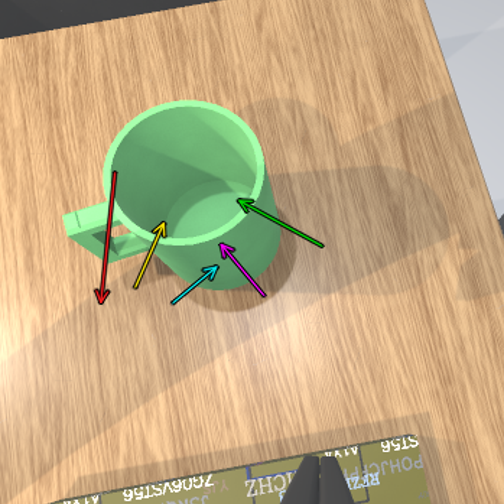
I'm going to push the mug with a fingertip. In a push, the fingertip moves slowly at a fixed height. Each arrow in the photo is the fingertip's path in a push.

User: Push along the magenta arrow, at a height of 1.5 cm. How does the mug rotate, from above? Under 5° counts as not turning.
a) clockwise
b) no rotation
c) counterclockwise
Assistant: b
